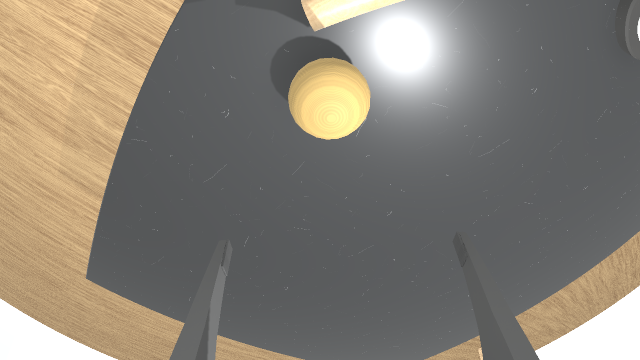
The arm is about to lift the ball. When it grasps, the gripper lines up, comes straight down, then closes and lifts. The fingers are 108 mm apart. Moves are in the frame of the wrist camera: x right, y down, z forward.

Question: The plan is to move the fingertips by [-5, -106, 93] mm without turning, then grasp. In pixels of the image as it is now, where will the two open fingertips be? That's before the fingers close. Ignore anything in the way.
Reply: [258, 82] and [397, 79]

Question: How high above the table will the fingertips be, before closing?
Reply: 45 mm

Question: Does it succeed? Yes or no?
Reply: No
